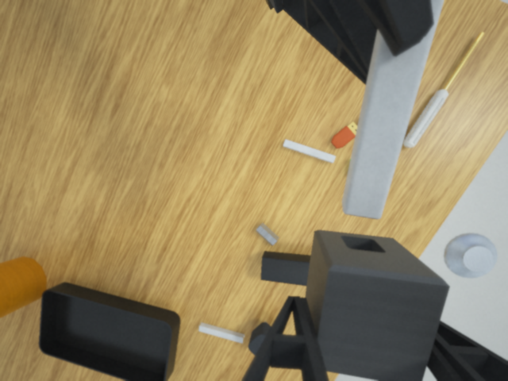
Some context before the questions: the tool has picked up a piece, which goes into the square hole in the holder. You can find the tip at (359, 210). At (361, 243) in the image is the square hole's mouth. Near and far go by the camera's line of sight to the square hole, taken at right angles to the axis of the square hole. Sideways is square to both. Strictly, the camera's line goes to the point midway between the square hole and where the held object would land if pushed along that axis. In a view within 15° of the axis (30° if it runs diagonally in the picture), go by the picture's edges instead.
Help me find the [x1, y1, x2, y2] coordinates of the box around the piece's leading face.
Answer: [341, 201, 381, 220]

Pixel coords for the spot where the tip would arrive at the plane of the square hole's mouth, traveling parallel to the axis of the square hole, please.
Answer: (354, 240)

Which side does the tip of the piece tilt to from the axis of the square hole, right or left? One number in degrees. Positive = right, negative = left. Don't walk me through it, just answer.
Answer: -3

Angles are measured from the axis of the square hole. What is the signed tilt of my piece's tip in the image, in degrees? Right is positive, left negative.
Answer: -3°

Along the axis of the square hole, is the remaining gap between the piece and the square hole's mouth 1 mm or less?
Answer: No

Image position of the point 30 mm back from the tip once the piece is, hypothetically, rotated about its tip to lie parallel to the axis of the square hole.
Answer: (382, 86)

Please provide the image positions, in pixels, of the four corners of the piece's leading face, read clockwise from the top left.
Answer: (341, 201), (375, 206), (381, 220), (342, 214)

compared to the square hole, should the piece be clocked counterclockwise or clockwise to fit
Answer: counterclockwise

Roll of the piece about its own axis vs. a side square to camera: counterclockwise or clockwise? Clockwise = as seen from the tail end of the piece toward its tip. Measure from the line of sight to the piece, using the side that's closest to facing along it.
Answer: Counterclockwise

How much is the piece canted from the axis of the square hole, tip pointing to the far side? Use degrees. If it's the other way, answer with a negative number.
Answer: 10

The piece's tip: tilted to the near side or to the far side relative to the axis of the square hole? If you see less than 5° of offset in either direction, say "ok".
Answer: Far side
